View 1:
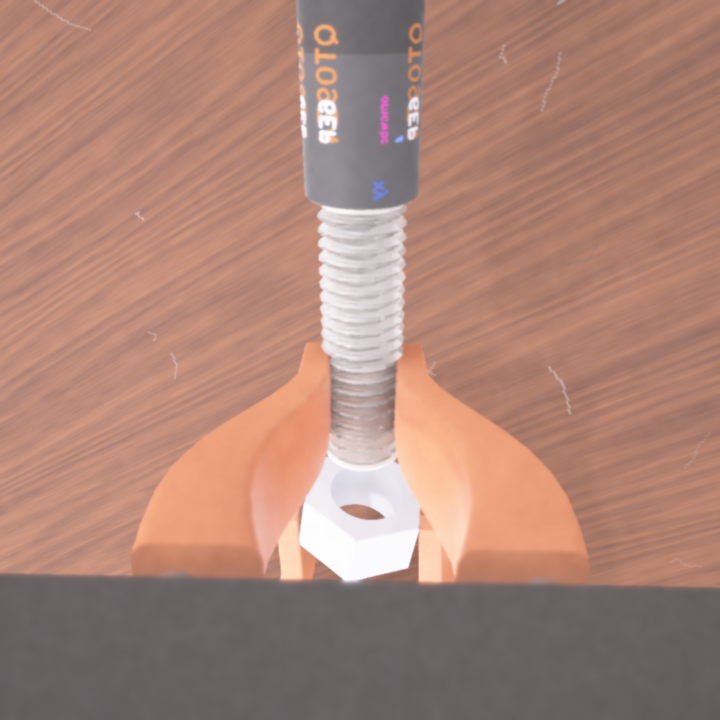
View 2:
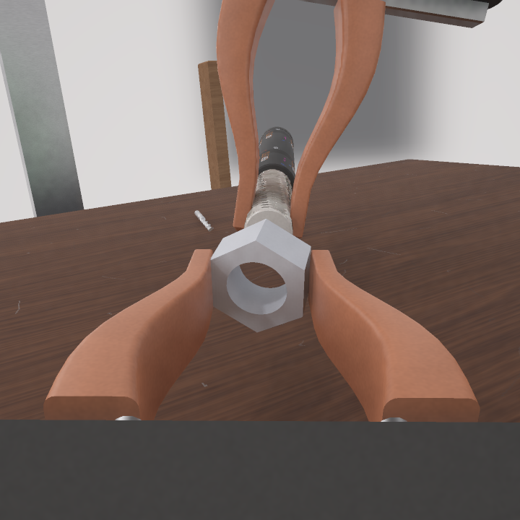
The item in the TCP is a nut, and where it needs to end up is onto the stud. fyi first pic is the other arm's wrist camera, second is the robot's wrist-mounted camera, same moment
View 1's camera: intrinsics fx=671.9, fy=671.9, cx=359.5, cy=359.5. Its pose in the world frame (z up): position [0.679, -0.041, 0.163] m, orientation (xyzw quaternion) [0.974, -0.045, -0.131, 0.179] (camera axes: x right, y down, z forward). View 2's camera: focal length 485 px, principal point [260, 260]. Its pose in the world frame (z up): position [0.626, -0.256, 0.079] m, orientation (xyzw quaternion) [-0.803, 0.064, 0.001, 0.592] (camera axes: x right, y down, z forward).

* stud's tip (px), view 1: [363, 449]
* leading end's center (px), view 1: [366, 491]
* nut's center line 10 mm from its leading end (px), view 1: [360, 520]
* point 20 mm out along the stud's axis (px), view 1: [363, 522]
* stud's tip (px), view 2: [268, 232]
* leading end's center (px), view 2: [266, 264]
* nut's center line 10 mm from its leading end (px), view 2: [259, 282]
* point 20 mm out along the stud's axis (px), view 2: [265, 257]
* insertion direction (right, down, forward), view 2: [0.05, -0.40, 0.91]
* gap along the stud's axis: 14.7 mm
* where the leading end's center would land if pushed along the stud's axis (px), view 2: [268, 245]
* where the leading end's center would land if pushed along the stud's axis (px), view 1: [366, 438]

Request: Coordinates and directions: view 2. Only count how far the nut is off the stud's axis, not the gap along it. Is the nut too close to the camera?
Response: No.

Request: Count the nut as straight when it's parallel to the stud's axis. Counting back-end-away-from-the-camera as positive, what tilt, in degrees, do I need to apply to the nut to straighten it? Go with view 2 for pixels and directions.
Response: -7.0 degrees

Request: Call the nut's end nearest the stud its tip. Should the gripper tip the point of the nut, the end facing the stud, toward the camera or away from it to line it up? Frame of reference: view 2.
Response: Away from it
